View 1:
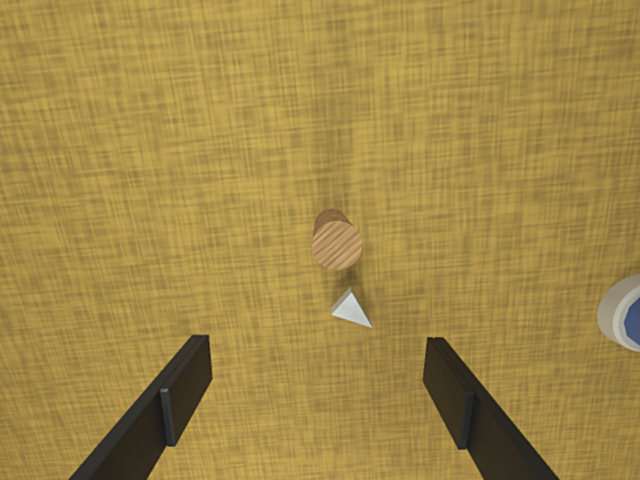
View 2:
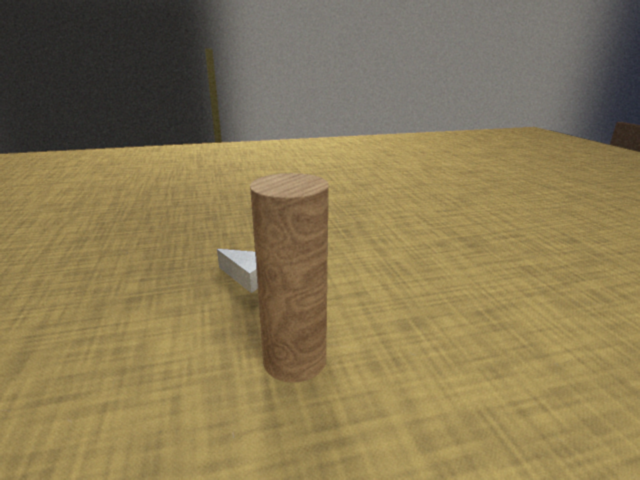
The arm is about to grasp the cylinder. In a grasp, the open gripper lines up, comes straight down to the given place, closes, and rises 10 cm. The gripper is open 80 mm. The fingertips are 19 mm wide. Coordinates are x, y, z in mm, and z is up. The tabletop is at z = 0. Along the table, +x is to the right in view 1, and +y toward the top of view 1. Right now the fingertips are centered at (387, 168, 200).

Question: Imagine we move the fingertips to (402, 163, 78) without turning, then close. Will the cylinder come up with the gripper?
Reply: No

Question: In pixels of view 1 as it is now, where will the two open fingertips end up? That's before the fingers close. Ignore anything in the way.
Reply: (289, 268) and (384, 269)

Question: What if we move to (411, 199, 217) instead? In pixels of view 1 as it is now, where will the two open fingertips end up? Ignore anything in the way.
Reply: (260, 300) and (538, 303)

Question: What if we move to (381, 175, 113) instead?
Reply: (253, 267) and (367, 269)

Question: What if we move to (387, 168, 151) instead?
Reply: (247, 300) and (389, 301)

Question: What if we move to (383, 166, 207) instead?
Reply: (192, 373) and (419, 375)
